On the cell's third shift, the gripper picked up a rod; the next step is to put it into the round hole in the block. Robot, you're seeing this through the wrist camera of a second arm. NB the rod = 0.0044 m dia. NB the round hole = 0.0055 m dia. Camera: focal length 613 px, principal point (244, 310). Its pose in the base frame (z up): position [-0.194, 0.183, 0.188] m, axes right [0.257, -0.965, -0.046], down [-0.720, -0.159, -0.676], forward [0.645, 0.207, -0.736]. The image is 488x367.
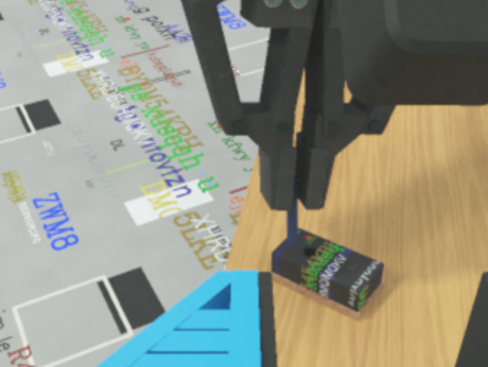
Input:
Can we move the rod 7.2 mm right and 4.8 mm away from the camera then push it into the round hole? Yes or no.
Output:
Yes. It's already straight, so go ahead.

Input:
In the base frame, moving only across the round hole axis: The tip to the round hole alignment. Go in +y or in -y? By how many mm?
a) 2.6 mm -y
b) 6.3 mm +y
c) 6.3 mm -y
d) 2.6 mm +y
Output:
c

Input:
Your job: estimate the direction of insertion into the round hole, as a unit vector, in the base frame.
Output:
[0.00, 0.00, -1.00]

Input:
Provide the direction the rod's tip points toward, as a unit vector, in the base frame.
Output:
[0.00, -0.01, -1.00]

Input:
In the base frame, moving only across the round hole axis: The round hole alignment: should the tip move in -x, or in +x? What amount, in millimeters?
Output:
+x, 6.0 mm

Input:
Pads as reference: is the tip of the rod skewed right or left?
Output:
right

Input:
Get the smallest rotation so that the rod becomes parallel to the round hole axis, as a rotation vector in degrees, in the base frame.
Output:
[1, 0, 0]
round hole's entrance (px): (309, 251)
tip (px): (292, 241)
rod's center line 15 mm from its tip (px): (292, 211)
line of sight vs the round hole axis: 48°
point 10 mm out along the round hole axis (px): (310, 233)
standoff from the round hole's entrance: 9.8 mm
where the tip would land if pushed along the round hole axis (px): (291, 259)
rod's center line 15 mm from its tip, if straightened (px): (292, 211)
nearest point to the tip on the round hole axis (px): (310, 233)
